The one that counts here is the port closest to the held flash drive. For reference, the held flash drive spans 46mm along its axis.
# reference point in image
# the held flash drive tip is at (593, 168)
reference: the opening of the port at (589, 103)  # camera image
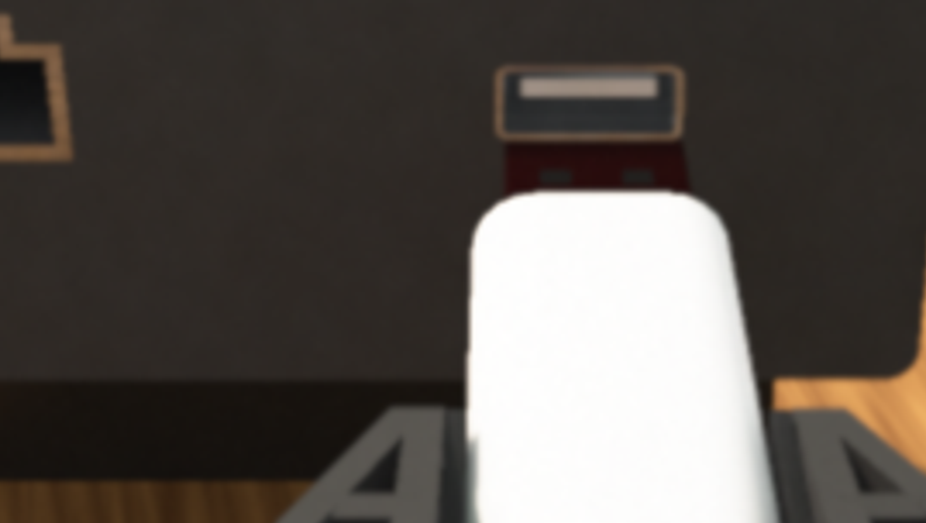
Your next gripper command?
It's lined up and straight, so push it straight in.

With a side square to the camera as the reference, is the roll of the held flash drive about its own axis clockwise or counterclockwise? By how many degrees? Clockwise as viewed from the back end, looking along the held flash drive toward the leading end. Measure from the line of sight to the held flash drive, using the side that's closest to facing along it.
clockwise, 5°

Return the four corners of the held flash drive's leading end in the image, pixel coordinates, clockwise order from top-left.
(503, 138), (683, 137), (681, 197), (504, 197)

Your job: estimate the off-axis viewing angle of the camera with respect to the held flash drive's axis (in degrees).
27°

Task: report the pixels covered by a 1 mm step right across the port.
14.0

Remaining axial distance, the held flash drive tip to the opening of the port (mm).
10 mm

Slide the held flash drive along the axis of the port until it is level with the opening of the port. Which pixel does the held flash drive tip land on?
(589, 103)

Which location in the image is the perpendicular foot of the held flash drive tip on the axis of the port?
(593, 168)
